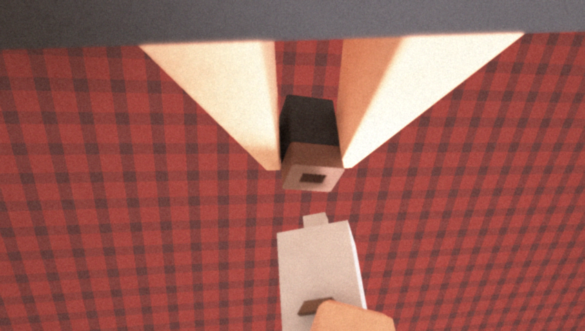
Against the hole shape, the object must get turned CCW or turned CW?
CW
